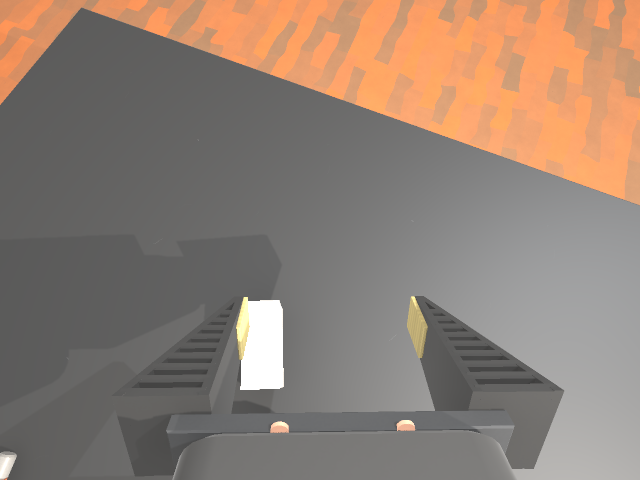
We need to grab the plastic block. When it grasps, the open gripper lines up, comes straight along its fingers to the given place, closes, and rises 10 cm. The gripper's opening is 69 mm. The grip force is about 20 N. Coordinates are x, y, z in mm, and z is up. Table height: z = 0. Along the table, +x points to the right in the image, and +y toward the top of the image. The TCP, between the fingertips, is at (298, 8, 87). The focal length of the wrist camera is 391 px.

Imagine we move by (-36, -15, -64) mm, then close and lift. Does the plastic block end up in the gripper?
Yes.

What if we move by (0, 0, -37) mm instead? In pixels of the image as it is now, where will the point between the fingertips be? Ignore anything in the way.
(325, 322)

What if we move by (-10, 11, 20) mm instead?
(305, 275)

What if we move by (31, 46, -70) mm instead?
(371, 256)

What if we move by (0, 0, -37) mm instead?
(325, 322)

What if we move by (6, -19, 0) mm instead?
(343, 357)

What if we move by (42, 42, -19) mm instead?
(407, 236)

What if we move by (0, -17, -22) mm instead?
(326, 354)

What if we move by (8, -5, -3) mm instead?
(347, 324)
